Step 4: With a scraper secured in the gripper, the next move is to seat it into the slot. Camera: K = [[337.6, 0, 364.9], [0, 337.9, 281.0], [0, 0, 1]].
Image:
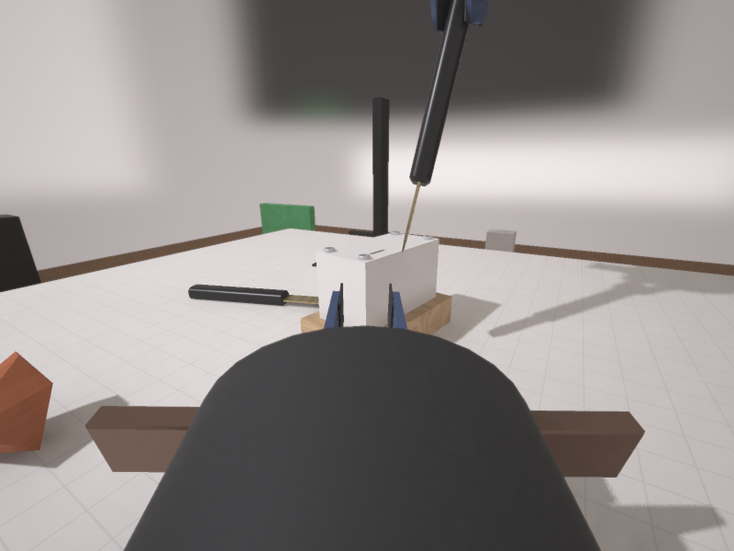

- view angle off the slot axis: 76°
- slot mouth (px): (378, 251)
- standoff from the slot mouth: 4 mm
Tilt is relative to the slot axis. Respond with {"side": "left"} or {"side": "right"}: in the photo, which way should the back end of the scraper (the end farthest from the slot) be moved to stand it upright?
{"side": "left"}
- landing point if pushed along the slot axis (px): (402, 258)
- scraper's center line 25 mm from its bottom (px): (414, 204)
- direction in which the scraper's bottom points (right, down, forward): [-0.22, 0.96, 0.15]
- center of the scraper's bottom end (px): (402, 251)
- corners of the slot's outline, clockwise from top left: (368, 253), (383, 249), (387, 249), (372, 254)
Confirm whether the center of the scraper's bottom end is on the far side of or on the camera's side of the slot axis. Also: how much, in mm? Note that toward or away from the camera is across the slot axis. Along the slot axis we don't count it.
Hard to tell from this view: probably between 18 mm to the camera's side and 7 mm to the camera's side. I'd look again from closer, or from another side.
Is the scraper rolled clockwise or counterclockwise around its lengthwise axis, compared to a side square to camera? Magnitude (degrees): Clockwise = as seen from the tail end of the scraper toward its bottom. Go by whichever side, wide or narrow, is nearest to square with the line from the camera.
2° clockwise
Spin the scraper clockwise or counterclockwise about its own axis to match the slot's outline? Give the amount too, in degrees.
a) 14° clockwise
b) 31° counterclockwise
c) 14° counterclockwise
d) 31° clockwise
d
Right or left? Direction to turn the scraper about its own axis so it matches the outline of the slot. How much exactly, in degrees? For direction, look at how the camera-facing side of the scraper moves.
31° left
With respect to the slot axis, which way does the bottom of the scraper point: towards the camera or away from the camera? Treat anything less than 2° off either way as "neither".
towards
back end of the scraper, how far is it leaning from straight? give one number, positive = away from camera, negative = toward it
+11°
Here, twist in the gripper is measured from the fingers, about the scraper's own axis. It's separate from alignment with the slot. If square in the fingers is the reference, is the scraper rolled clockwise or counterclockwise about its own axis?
counterclockwise
